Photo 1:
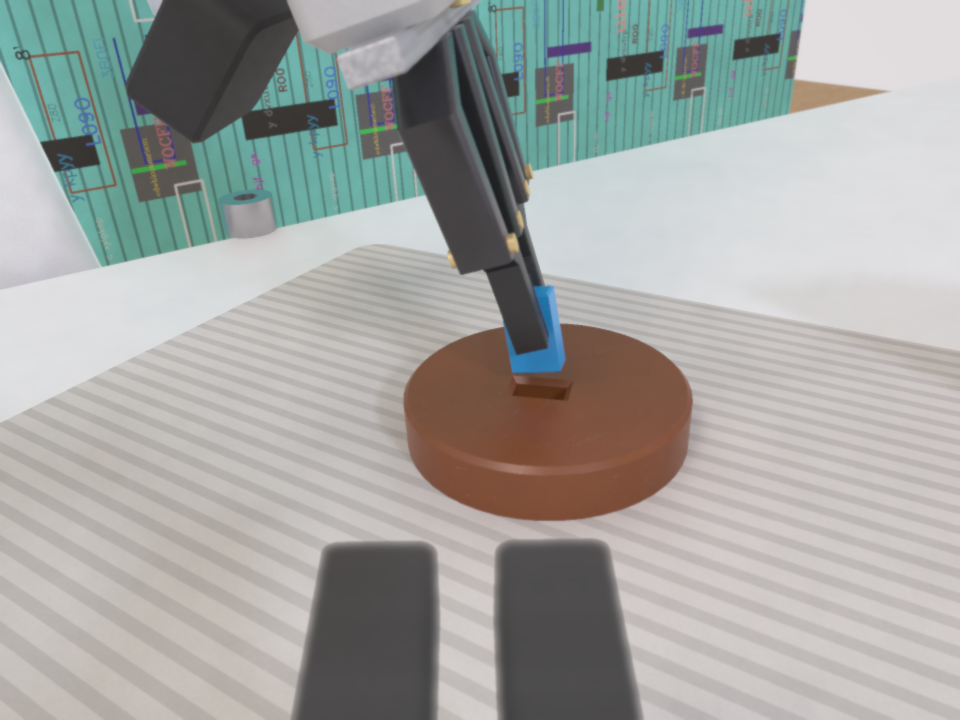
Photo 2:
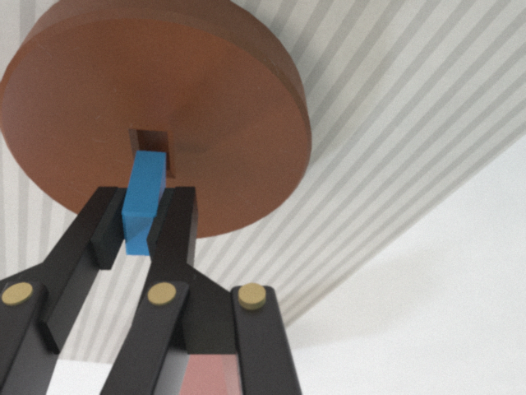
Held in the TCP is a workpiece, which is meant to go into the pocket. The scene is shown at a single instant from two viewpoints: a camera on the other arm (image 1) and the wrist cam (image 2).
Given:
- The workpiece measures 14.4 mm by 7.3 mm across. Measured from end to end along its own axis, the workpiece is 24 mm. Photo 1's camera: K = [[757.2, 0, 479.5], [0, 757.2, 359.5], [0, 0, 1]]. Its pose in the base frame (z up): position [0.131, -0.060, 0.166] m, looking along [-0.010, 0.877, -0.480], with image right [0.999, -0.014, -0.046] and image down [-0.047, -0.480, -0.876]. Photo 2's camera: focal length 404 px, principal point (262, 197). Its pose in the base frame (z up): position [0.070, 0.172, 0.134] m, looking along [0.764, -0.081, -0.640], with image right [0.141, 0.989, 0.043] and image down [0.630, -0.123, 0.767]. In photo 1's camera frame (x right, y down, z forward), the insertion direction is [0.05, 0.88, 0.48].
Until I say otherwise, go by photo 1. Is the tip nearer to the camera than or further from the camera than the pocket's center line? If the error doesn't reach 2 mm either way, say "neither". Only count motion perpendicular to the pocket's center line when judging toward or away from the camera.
neither

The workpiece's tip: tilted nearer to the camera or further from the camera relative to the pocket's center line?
Nearer

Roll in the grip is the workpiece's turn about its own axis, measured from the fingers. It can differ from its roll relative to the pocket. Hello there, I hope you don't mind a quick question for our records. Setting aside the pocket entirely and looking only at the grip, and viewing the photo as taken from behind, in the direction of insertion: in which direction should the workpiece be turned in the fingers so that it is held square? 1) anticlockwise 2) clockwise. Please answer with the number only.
1

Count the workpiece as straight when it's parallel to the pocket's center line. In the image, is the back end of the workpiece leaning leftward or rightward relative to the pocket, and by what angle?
Leftward, 8°

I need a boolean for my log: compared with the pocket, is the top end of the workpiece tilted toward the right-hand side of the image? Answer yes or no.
no

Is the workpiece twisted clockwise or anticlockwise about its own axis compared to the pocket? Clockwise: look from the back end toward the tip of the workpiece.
Clockwise
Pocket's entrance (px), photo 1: (539, 387)
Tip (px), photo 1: (539, 368)
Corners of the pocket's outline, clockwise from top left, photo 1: (516, 378), (567, 382), (563, 397), (511, 392)
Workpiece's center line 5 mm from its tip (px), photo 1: (536, 352)
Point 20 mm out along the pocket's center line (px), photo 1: (538, 327)
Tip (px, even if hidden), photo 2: (152, 171)
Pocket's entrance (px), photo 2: (153, 155)
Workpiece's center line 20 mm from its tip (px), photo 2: (142, 223)
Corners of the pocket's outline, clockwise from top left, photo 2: (135, 133), (166, 135), (170, 174), (141, 173)
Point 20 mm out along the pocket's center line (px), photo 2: (143, 210)
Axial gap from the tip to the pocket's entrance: 6 mm
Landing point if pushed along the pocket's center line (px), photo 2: (155, 155)
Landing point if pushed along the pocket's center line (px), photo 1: (539, 387)
